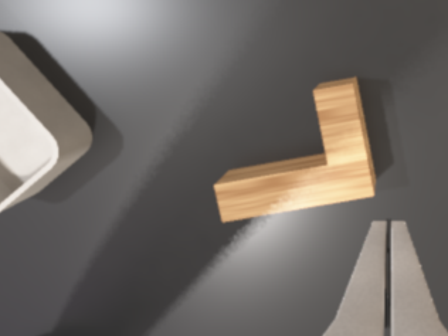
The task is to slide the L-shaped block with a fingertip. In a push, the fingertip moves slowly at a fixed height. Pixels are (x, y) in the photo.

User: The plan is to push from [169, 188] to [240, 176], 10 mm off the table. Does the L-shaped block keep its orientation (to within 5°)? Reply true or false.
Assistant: true
